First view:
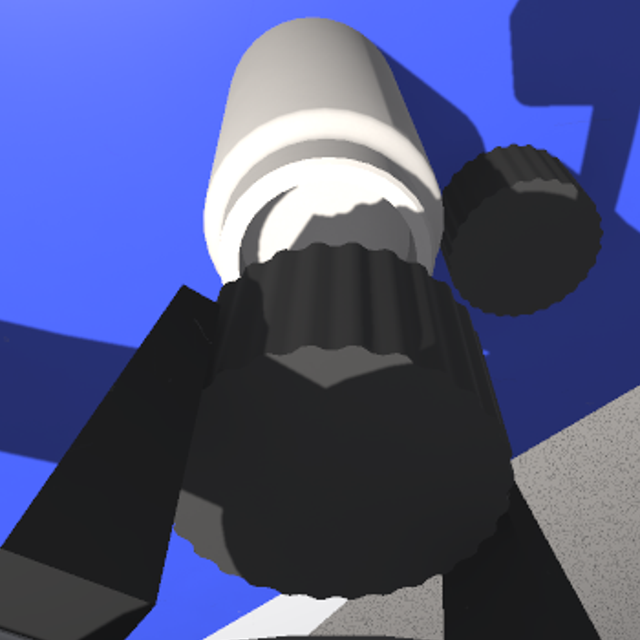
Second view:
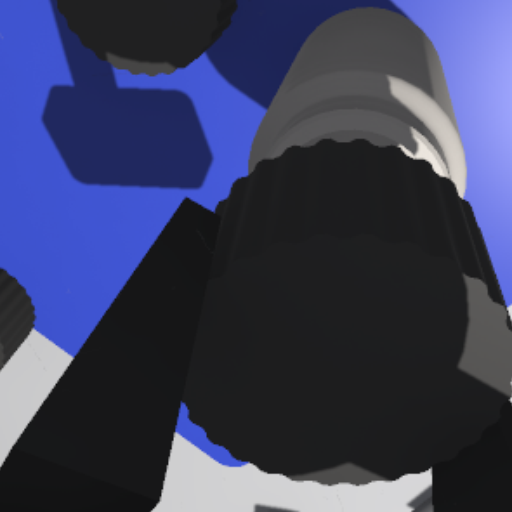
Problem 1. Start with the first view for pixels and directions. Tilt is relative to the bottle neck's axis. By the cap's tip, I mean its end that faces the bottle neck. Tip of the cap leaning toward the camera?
No
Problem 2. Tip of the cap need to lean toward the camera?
Yes
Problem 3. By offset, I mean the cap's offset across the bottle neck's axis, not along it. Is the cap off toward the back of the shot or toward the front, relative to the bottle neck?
Toward the back
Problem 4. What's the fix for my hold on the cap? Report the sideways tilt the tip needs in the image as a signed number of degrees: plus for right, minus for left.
-3.7°
